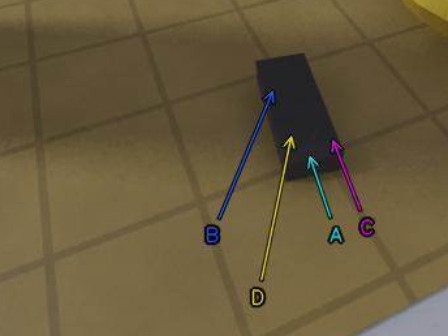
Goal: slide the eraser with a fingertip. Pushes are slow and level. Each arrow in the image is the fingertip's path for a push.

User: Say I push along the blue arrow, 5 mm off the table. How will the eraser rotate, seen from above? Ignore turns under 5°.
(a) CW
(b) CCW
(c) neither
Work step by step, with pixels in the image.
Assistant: The push goes from [219, 218] to [272, 91].
In the image, it goes mostly up.
The center of mass is at [295, 112].
The push's line passes left of the center of mass.
Pushing up, left of the center of mass, turns it clockwise.
Answer: a
